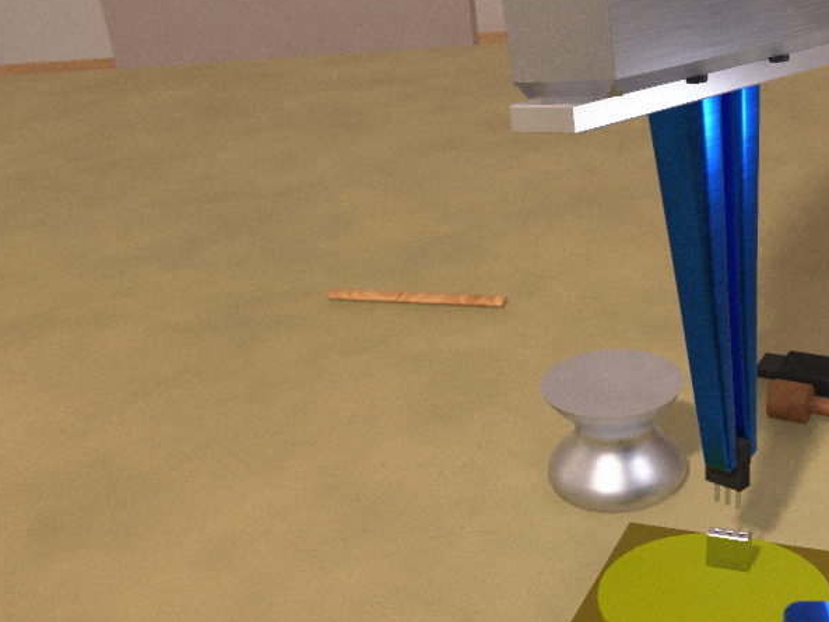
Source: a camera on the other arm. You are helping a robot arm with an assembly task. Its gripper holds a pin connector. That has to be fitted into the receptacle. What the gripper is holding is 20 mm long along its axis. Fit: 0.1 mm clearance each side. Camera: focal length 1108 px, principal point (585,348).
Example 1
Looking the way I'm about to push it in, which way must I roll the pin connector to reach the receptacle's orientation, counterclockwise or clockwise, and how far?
Counterclockwise, 22°.
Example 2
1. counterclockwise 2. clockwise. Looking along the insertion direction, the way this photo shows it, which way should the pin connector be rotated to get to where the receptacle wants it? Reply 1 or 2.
1
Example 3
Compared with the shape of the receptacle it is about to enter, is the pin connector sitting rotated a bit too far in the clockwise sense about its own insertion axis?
Yes
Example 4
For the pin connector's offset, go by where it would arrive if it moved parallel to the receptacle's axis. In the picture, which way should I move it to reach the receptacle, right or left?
right
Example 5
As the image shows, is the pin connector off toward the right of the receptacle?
No
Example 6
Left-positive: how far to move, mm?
-1 mm
